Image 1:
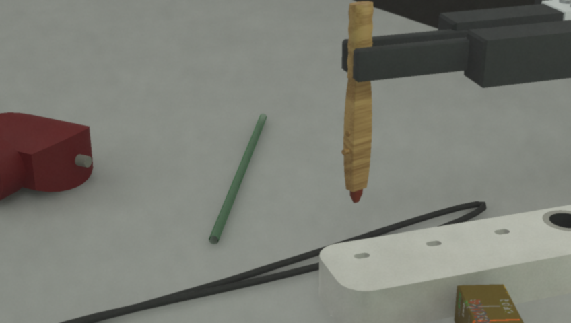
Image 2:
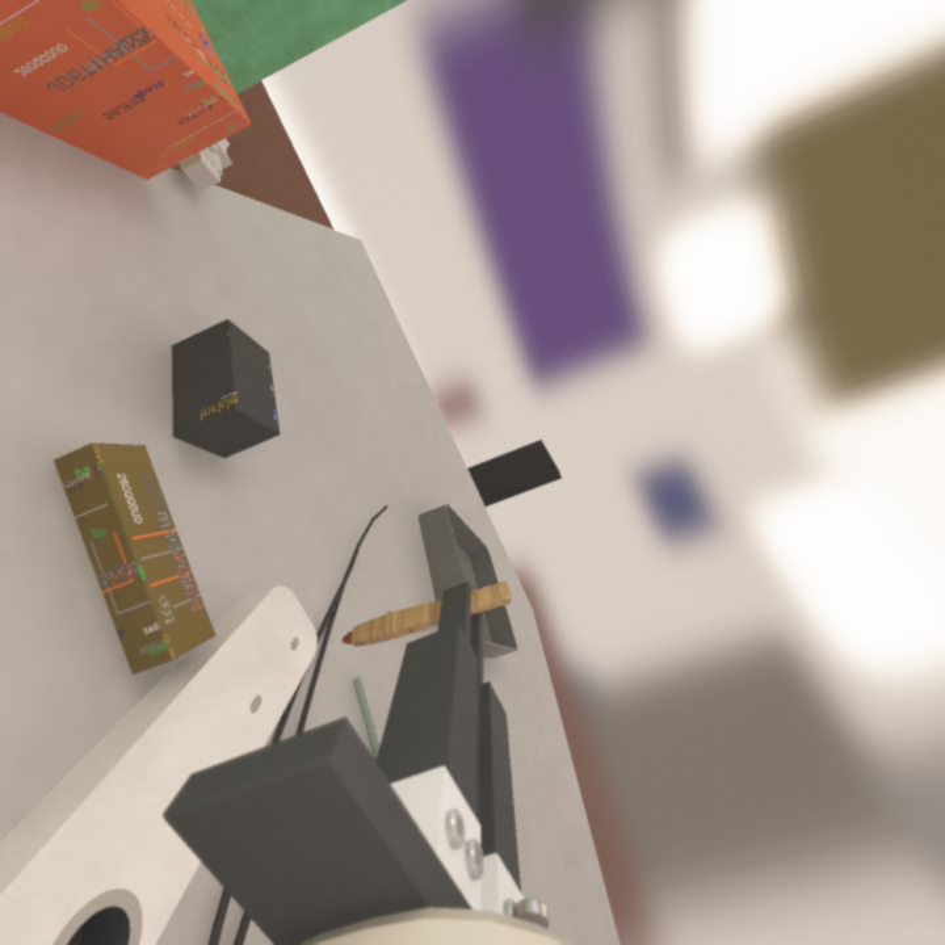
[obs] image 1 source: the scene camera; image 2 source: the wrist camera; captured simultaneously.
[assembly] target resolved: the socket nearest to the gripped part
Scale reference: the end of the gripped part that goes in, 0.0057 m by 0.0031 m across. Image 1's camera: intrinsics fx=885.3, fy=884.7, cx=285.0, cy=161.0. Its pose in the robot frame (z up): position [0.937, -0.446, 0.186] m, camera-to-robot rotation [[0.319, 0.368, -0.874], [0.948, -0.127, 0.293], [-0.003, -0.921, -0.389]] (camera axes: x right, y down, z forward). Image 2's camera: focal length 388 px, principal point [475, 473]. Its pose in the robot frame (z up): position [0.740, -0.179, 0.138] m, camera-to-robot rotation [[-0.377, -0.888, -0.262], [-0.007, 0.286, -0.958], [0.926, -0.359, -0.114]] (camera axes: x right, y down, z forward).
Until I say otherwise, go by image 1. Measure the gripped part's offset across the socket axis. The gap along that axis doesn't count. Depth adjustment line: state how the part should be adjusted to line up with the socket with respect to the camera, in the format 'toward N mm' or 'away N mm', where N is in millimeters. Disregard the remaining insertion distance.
toward 6 mm
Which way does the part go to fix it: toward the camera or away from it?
Toward the camera, 6 mm.
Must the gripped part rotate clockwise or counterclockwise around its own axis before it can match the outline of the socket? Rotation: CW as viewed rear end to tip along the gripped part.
clockwise
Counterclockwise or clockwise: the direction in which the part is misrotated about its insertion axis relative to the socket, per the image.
counterclockwise
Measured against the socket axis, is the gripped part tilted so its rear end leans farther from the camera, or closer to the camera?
farther
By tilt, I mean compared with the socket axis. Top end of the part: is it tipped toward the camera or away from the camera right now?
away
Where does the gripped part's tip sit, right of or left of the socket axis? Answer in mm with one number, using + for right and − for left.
-3
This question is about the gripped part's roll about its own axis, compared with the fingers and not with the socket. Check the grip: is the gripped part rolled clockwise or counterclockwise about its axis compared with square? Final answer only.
counterclockwise
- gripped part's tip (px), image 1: [355, 201]
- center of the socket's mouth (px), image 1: [361, 255]
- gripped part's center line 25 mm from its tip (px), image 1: [357, 140]
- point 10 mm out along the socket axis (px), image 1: [362, 232]
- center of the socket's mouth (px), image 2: [294, 643]
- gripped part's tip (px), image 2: [342, 640]
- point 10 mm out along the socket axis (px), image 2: [314, 636]
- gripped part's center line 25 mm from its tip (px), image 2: [395, 624]
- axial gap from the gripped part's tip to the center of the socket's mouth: 20 mm
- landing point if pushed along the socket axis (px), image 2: [302, 654]
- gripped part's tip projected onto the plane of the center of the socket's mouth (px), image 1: [354, 248]
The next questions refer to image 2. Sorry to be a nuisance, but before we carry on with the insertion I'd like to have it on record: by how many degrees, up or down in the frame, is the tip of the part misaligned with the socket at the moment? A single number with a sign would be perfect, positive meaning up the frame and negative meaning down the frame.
+3°
